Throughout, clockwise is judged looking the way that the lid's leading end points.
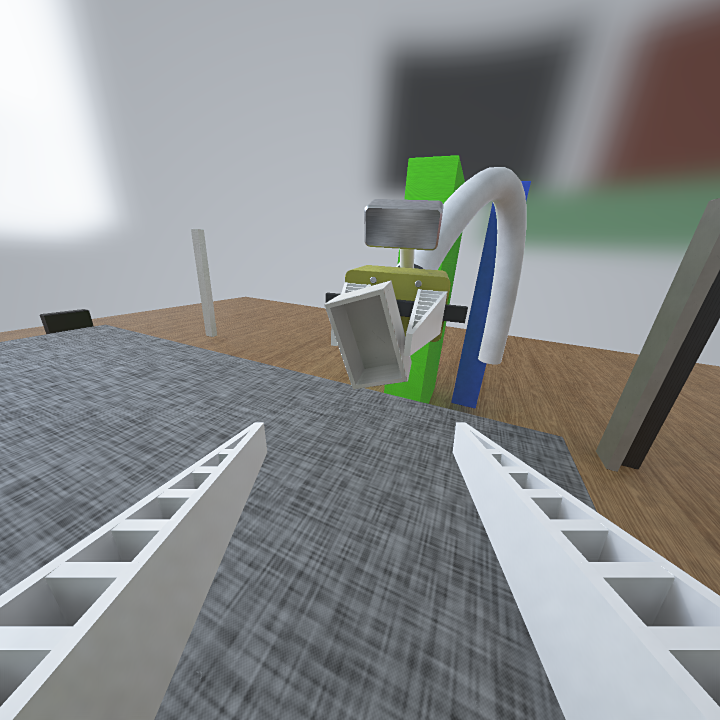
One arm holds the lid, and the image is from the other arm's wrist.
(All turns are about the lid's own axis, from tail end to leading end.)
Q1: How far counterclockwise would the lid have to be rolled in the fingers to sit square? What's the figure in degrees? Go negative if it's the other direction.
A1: +20
